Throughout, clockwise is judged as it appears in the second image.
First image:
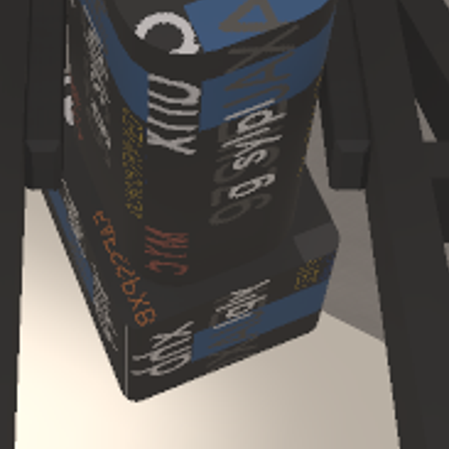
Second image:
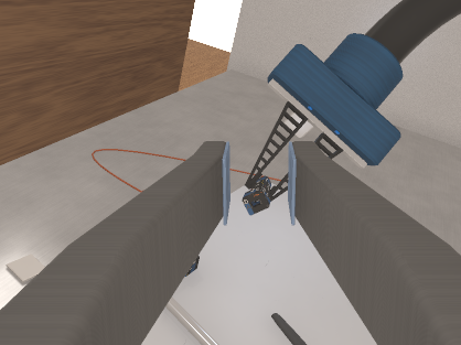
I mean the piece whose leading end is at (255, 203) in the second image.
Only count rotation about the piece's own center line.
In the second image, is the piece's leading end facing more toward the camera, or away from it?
Toward

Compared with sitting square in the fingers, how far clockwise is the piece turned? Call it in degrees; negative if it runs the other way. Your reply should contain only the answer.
22

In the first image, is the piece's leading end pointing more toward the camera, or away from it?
Away

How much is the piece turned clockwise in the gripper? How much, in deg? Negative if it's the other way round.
22
